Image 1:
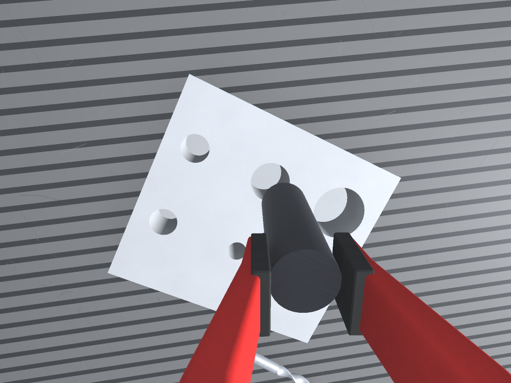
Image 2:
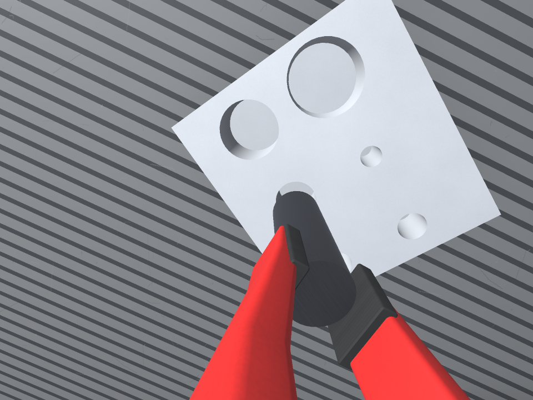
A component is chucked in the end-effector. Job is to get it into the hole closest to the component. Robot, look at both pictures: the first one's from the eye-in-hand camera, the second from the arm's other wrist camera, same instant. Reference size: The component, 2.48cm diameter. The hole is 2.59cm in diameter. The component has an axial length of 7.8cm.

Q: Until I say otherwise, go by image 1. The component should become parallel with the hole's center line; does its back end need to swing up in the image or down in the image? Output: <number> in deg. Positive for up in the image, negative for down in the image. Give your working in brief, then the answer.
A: Leading end at [283, 203]
50 mm back along its center line: [294, 244]
If it were straight, that would be at [305, 237]
The difference has a component of 7.1 px down in the image
At about 2.23 px/mm, that's 7.1 / 2.23 = 3.2 mm
Its back end leans asin(3.2 / 50) = 4° that way, so its leading end points up in the image
=> 4
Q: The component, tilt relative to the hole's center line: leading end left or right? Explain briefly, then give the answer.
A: Leading end at [283, 203]
50 mm back along its center line: [294, 244]
If it were straight, that would be at [305, 237]
The difference has a component of 9.9 px left
At about 2.36 px/mm, that's 9.9 / 2.36 = 4.2 mm
Its back end leans asin(4.2 / 50) = 5° that way, so its leading end points right
=> right
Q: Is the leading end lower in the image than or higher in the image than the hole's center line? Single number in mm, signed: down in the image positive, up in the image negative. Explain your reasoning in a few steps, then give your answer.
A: Leading end at [283, 203], hole at [270, 182]
Gap along the axis ≈ 35.4 mm
Pushed straight in, it lands at [274, 188]
Its miss has a component of 6.6 px down in the image
Scale that way ≈ 1.47 px/mm
Offset = 6.6 / 1.47 = 4.5 mm
=> 4.5
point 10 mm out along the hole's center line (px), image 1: [272, 185]
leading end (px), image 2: [295, 213]
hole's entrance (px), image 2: [296, 201]
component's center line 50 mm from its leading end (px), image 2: [307, 255]
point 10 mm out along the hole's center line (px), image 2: [295, 206]
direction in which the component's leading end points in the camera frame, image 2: [-0.01, -0.31, 0.95]
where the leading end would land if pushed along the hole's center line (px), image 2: [296, 193]
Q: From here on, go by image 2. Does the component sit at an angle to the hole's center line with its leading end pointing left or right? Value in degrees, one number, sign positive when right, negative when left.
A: -6
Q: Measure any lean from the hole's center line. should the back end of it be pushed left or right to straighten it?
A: left
